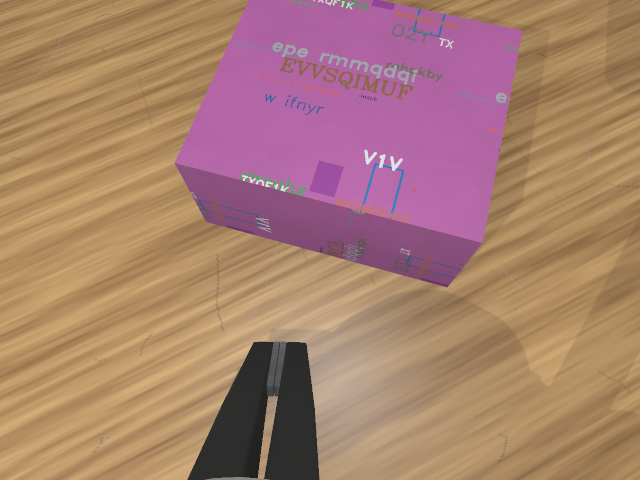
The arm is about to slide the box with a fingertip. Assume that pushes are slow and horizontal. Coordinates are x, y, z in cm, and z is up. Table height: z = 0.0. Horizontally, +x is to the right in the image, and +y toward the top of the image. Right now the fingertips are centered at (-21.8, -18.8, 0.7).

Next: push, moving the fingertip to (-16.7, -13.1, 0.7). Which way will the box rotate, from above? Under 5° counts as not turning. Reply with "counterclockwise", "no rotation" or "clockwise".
counterclockwise

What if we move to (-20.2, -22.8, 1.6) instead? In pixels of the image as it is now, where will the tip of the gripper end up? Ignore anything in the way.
(328, 474)
